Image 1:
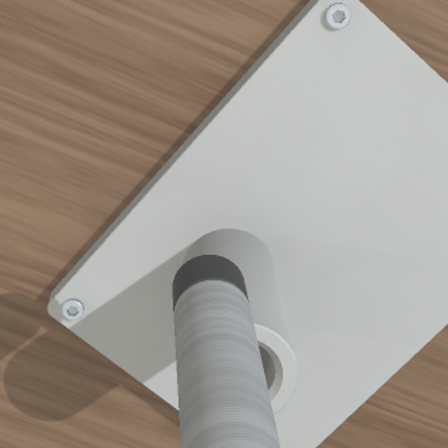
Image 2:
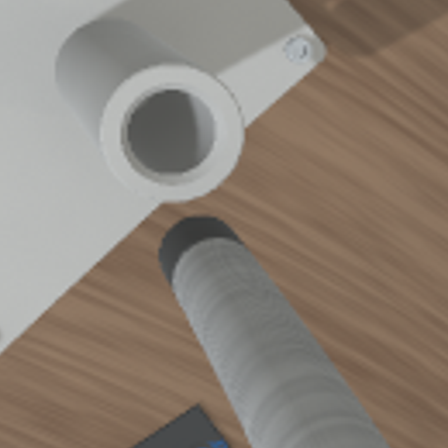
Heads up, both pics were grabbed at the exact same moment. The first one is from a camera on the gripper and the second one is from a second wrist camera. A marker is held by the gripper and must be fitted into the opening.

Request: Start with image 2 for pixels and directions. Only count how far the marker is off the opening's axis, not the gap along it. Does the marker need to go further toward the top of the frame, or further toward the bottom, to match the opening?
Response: Further toward the top
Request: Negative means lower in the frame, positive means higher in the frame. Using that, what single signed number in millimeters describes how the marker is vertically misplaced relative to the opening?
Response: -19.9 mm
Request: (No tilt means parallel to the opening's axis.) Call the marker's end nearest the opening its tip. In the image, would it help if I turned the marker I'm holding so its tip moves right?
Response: No
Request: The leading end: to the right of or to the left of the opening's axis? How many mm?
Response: 6.5 mm right
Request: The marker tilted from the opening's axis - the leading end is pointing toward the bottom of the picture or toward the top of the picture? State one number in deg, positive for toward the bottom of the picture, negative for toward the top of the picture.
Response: 0.9
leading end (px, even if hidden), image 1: [208, 286]
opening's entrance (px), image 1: [239, 376]
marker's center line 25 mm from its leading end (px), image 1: [216, 347]
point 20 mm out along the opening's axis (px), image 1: [246, 429]
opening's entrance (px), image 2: [174, 134]
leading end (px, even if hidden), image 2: [198, 252]
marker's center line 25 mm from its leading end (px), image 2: [236, 311]
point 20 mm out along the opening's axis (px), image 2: [207, 169]
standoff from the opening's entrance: 0.4 mm
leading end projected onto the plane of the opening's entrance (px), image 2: [198, 251]
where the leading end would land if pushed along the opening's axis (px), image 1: [208, 285]
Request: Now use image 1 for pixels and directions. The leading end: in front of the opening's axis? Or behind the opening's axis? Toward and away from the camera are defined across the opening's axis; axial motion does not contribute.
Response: in front
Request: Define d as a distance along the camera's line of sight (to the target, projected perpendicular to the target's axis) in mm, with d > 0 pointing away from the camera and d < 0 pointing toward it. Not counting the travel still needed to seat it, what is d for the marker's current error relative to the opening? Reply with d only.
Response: -20.4
